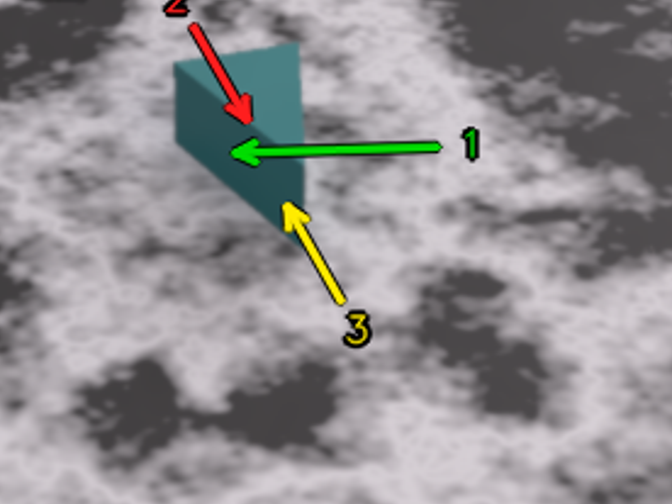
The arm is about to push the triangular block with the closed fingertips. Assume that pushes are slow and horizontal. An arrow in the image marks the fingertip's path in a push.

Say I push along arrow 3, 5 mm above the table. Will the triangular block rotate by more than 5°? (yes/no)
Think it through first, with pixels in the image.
The push goes from (341, 300) to (287, 206).
In the image, it goes mostly up.
The center of mass is at (258, 129). Projected to the push's height, it's at (257, 155).
The push's line passes through the center of mass.
Pushing up, through the center of mass, slides it with almost no turn.
Answer: no
